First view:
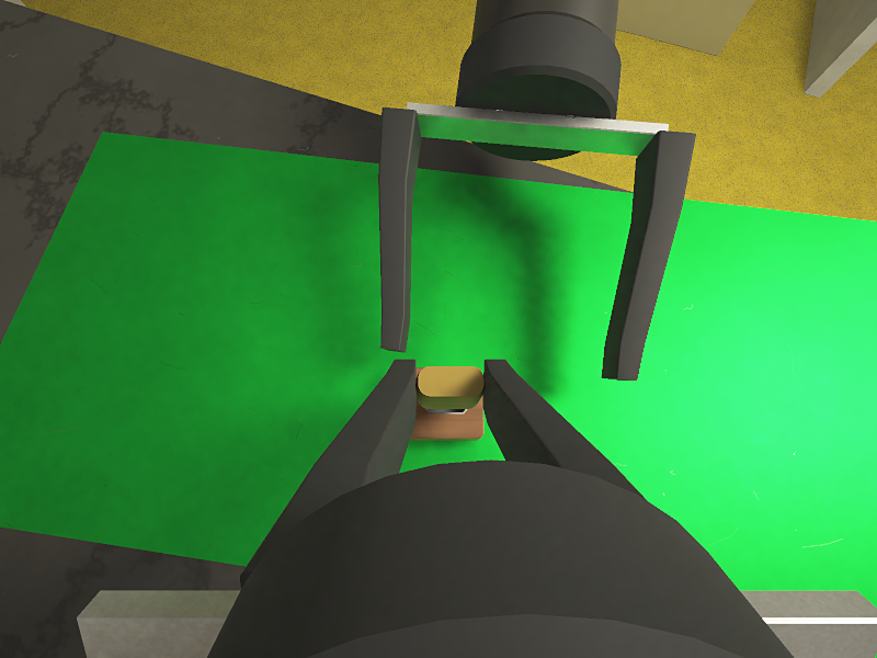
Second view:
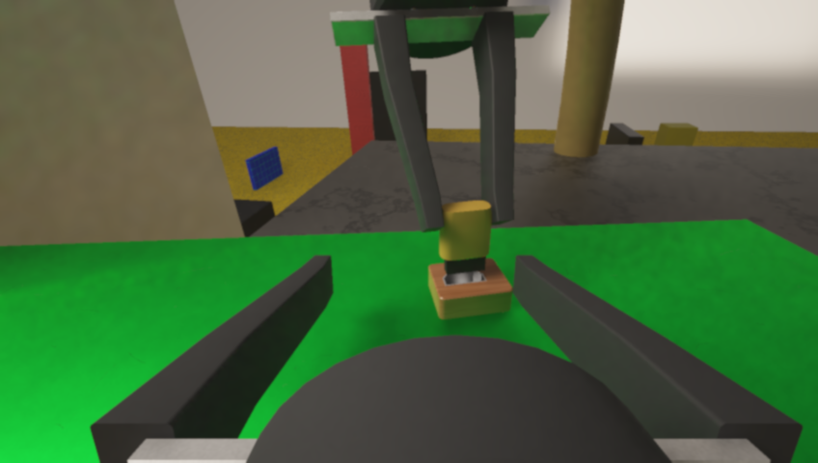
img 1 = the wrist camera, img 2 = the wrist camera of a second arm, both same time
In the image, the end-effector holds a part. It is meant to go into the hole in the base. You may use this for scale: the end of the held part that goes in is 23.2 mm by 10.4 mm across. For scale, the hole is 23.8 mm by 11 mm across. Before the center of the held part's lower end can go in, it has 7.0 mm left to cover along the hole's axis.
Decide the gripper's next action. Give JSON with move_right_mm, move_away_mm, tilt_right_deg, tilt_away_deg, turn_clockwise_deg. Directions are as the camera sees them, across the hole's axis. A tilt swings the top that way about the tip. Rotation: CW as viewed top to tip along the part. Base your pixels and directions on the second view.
{"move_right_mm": 0.2, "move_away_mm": 0.2, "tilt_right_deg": 0, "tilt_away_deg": 0, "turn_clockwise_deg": 0}
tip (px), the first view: (447, 398)
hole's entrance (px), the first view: (446, 401)
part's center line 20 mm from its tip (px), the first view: (449, 390)
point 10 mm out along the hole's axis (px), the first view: (447, 397)
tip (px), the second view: (463, 267)
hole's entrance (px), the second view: (463, 277)
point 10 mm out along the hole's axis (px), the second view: (463, 263)
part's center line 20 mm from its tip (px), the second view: (464, 238)
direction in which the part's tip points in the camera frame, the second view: [0.04, 0.88, 0.47]
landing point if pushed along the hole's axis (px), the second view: (462, 277)
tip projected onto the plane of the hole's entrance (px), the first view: (447, 401)
